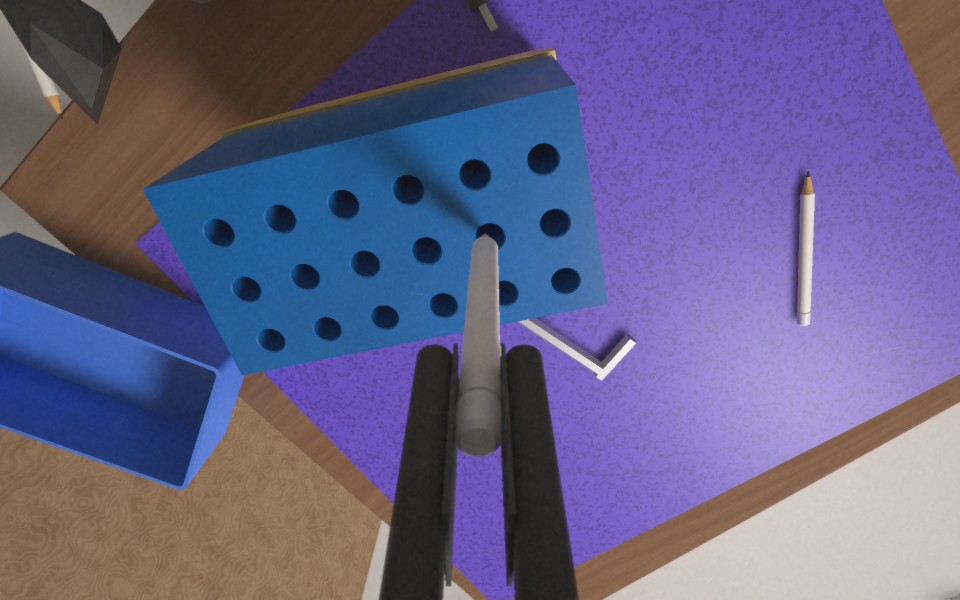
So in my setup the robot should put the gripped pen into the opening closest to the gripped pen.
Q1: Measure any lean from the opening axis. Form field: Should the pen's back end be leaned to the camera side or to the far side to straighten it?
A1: The back end should be leaned 4° to the far side.
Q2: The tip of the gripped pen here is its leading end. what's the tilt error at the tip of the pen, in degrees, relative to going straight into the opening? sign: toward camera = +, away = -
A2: -4°
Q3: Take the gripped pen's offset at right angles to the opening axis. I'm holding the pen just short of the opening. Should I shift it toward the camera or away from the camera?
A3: I should shift it away from the camera.
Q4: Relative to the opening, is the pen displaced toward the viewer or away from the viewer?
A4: Toward the viewer
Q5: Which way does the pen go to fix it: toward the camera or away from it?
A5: Away from the camera, 1.1 mm.
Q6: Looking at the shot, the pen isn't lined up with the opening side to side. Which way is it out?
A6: Left
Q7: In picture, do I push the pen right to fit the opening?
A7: Yes
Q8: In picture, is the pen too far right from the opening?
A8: No
